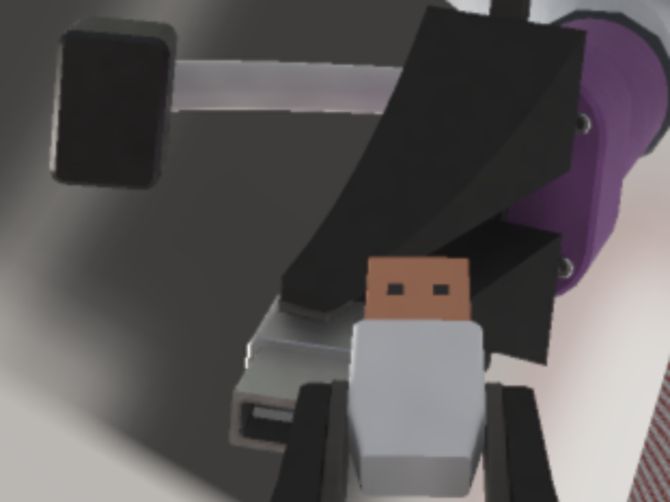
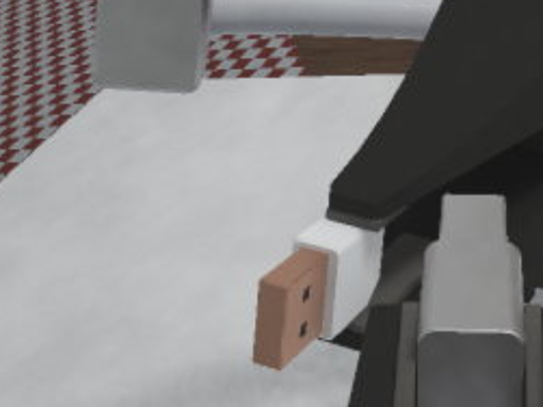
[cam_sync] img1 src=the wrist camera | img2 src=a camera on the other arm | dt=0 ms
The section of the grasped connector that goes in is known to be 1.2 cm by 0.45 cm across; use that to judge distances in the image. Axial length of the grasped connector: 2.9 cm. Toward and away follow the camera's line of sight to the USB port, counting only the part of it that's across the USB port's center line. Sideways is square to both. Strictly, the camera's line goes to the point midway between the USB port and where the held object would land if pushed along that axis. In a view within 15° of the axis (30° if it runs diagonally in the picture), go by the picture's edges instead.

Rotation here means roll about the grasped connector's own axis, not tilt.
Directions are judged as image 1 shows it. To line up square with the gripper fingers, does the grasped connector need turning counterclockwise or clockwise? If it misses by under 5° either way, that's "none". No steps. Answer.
none

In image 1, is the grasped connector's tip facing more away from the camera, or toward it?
Away
